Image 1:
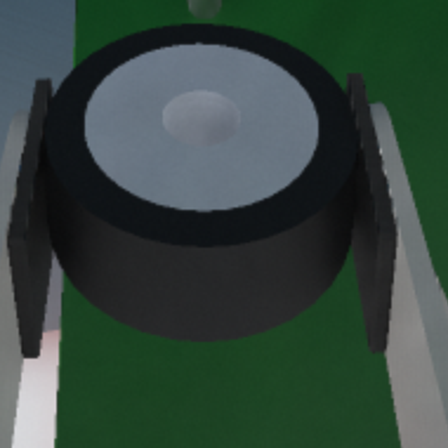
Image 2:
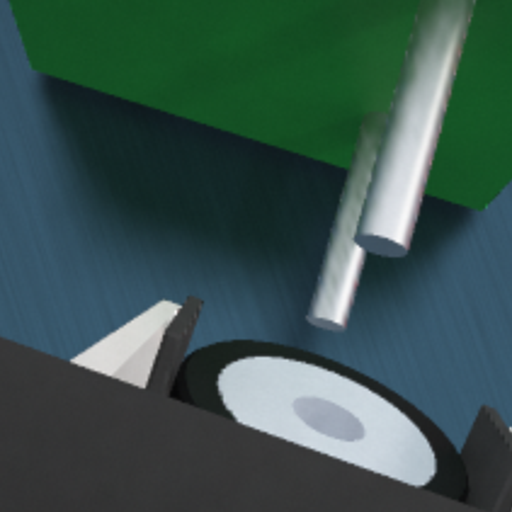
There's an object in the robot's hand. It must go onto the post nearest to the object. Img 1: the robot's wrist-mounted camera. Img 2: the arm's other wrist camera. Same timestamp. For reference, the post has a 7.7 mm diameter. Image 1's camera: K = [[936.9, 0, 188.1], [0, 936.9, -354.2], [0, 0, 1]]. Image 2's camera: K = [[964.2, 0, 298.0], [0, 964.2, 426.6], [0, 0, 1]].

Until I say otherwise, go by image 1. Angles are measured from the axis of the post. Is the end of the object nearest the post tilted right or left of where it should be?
left

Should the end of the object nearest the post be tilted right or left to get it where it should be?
right

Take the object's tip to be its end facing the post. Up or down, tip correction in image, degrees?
Up 34°

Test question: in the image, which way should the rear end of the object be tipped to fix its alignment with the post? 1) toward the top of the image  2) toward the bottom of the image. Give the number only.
2

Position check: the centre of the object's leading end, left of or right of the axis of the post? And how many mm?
1 mm right

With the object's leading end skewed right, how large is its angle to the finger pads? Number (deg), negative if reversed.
-2

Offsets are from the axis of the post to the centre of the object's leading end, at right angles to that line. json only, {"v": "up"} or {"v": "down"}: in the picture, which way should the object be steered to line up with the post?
{"v": "up"}

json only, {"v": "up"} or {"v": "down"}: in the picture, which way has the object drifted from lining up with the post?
{"v": "down"}
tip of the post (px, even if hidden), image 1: x=203, y=215
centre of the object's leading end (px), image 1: x=200, y=205
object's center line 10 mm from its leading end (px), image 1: x=200, y=140
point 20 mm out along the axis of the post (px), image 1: x=194, y=180
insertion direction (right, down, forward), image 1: [0.08, 0.69, 0.72]
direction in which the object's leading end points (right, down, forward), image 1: [-0.01, 0.98, 0.21]
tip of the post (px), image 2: x=380, y=245
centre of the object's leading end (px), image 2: x=329, y=418
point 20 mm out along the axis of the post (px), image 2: x=342, y=383
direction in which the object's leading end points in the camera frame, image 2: [0.37, -0.82, -0.44]
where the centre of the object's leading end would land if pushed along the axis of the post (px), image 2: x=379, y=234
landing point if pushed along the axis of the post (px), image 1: x=211, y=247
